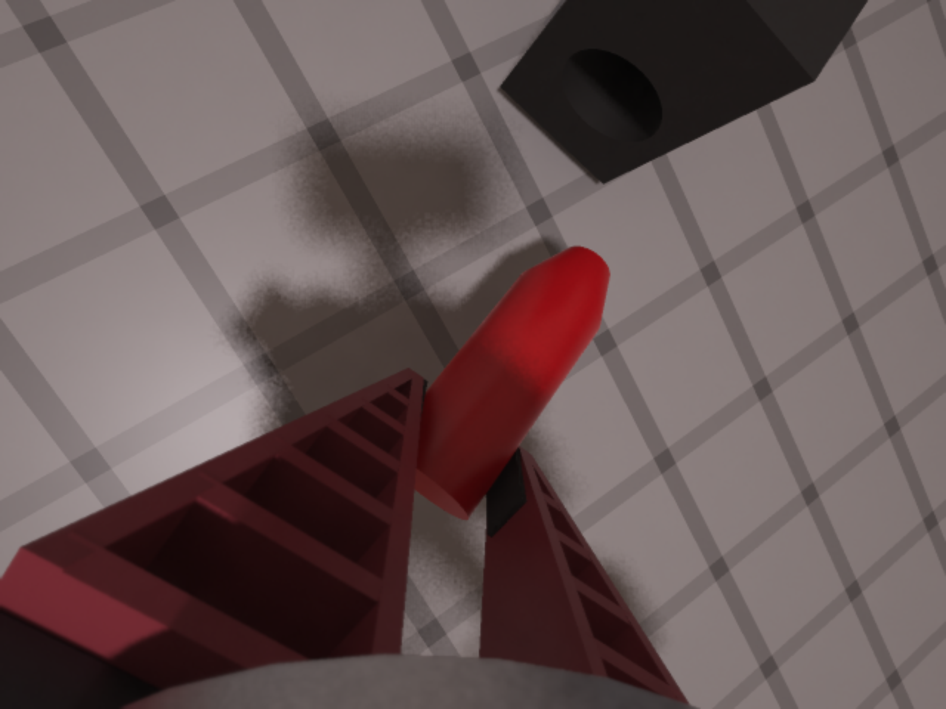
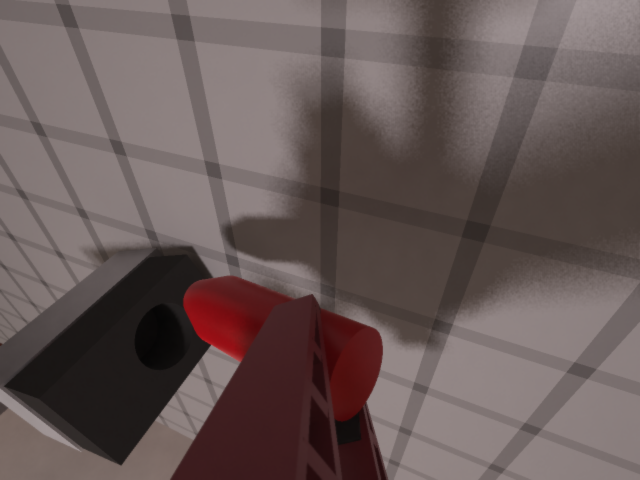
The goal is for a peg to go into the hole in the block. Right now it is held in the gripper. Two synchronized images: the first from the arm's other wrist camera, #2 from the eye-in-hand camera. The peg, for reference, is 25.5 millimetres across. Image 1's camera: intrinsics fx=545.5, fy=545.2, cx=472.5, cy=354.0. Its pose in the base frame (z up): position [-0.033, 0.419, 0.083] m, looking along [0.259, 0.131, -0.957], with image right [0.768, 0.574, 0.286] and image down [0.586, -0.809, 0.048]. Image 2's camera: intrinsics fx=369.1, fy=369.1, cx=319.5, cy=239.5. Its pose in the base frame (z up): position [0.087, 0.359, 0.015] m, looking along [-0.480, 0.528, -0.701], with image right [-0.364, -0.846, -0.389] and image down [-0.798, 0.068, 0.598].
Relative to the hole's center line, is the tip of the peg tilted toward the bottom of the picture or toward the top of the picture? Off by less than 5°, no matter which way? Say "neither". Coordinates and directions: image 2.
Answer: Up
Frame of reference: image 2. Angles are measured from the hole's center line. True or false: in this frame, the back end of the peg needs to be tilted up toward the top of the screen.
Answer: True
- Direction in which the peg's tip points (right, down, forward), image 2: [-0.76, -0.17, 0.62]
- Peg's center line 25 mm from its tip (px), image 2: (240, 317)
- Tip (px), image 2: (200, 298)
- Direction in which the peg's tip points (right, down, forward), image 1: [0.57, -0.72, 0.39]
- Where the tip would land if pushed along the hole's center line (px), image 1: (660, 158)
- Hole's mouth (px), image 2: (165, 335)
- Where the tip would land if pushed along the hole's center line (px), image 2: (141, 296)
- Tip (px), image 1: (585, 266)
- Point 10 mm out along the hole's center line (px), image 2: (179, 337)
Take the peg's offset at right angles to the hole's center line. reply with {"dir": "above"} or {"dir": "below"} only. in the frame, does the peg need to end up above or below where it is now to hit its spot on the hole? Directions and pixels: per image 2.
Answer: {"dir": "below"}
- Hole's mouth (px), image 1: (610, 98)
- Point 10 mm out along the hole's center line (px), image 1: (590, 126)
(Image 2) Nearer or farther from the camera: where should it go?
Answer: farther
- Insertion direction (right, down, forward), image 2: [-0.85, 0.07, 0.53]
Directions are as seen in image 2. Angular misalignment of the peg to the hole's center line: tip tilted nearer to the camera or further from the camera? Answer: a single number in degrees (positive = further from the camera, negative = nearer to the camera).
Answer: 4
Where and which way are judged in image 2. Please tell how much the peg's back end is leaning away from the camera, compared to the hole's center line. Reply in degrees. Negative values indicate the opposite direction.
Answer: -4
